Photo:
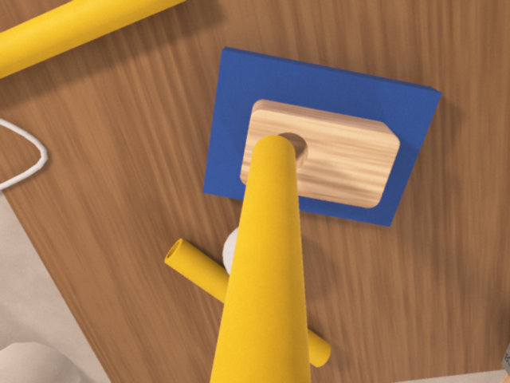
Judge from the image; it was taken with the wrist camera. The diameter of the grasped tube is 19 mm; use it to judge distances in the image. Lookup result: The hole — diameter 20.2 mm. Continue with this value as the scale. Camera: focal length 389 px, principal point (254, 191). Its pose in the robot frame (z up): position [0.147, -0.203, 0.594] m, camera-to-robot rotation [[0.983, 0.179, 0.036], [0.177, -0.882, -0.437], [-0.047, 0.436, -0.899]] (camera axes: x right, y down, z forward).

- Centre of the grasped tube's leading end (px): (273, 155)
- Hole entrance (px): (287, 152)
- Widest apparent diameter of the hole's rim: 42 px
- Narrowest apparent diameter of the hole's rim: 39 px
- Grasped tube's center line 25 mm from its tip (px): (272, 180)
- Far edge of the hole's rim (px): (288, 171)
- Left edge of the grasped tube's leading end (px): (252, 156)
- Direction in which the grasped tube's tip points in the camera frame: [0.06, -0.47, 0.88]
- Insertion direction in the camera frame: [0.05, -0.44, 0.90]
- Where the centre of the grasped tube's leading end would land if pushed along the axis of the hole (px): (273, 142)
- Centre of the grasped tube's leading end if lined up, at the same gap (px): (288, 165)
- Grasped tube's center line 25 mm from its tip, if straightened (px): (273, 178)
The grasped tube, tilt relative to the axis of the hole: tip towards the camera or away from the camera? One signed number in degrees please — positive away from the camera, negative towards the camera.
-2
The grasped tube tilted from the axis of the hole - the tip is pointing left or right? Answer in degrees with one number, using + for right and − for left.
1
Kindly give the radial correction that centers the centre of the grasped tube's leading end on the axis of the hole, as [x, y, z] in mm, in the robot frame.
[7.5, -3.5, 0.0]
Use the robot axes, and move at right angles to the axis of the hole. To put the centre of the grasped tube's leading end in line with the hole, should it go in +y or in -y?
-y
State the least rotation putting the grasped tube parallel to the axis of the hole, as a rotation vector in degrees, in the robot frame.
[-2, 1, 0]
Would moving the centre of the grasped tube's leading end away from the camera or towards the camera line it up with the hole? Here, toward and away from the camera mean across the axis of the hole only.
Away
